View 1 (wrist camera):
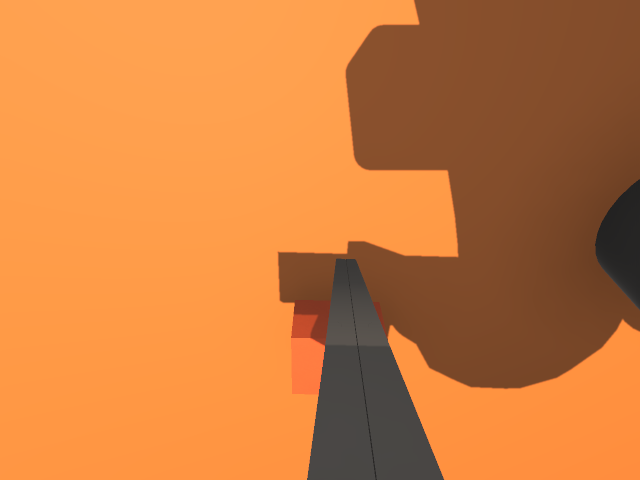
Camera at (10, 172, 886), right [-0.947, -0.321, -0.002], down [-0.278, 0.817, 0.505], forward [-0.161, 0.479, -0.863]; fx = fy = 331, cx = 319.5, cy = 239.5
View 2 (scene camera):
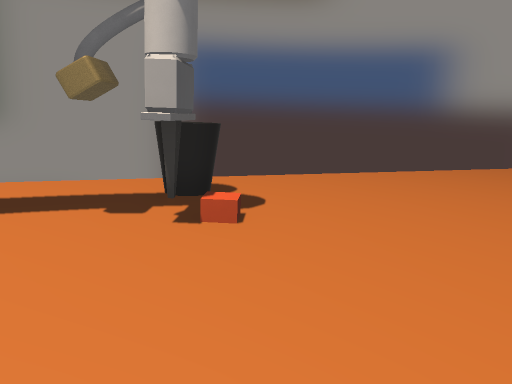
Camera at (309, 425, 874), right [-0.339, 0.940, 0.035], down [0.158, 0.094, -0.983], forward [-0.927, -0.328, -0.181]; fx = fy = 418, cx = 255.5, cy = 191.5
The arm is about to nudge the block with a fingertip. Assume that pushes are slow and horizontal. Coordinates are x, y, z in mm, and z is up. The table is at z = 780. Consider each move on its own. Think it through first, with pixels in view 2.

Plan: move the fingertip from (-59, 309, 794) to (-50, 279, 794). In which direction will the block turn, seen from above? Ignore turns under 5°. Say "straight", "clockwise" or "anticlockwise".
Center of mass: (221, 206)
Path: (270, 202) to (236, 200)
Looking along the push, its line passes 16 mm right of the center of mass.
Pushing on the right turns it counterclockwise.
Answer: anticlockwise

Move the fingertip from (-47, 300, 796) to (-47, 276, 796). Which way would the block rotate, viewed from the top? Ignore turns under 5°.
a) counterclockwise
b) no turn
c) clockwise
Center of mass: (221, 206)
Path: (256, 201) to (232, 198)
Looking along the push, its line passes 16 mm right of the center of mass.
Pushing on the right turns it counterclockwise.
Answer: a
